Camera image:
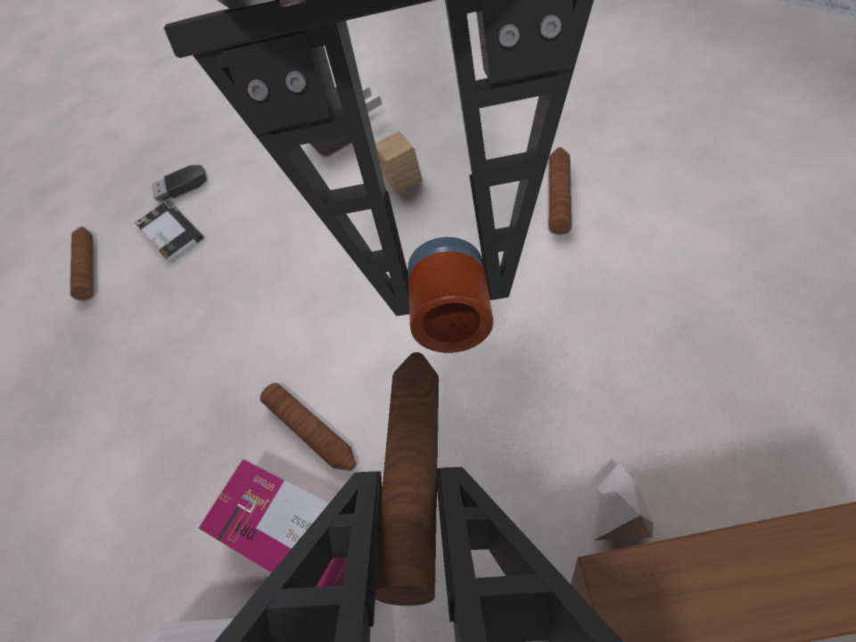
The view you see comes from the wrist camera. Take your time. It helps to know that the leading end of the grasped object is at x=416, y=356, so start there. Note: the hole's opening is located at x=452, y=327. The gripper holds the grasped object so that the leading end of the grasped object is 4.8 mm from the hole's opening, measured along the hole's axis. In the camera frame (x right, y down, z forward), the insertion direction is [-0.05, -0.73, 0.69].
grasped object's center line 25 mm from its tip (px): x=411, y=449
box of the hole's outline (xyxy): [423, 306, 481, 346]
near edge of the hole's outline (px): x=451, y=306
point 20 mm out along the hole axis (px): x=459, y=395
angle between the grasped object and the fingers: 29°
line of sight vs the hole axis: 48°
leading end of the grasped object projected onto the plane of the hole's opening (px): x=416, y=342

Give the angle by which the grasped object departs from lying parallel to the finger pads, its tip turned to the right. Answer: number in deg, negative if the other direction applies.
5

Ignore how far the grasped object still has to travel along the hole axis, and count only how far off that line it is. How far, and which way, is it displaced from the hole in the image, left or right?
9.0 mm left

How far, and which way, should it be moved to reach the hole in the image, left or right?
9.0 mm right

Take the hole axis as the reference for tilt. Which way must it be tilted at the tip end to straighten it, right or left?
left

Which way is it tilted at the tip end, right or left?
right

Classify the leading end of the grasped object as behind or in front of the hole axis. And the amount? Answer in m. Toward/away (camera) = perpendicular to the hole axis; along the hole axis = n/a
0.0044 m behind

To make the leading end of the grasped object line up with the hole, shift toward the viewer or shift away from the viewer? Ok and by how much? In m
0.0044 m toward
